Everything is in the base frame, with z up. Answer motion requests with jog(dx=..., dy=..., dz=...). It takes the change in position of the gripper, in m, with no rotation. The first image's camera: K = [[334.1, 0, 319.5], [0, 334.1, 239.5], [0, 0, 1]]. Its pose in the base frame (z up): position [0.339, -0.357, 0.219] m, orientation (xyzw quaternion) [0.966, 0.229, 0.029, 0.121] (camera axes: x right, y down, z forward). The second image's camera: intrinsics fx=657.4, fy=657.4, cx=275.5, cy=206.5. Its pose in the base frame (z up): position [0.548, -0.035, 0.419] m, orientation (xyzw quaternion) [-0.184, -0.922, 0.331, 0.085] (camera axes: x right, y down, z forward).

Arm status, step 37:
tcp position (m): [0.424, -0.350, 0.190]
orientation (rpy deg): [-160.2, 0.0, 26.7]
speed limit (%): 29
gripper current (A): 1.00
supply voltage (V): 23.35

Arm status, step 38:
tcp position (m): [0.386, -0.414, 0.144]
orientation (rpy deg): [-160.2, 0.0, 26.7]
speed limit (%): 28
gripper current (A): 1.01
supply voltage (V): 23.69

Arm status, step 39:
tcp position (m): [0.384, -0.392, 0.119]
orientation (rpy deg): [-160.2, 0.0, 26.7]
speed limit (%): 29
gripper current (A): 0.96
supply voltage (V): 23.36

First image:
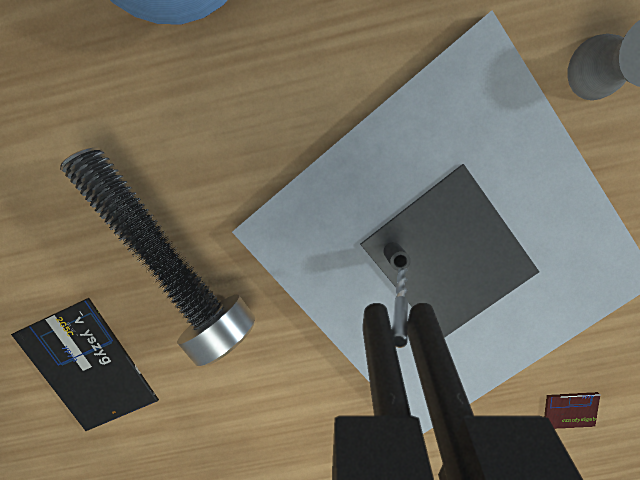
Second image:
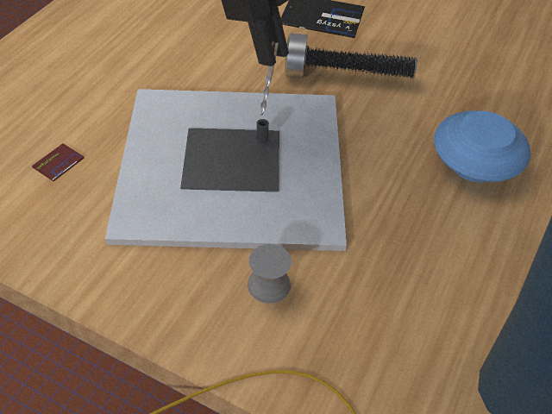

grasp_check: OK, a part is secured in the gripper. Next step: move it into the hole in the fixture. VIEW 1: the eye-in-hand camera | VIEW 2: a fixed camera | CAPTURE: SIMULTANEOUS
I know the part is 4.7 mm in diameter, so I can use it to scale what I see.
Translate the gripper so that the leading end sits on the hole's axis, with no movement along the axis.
jog(dx=0.000, dy=0.002, dz=0.000)
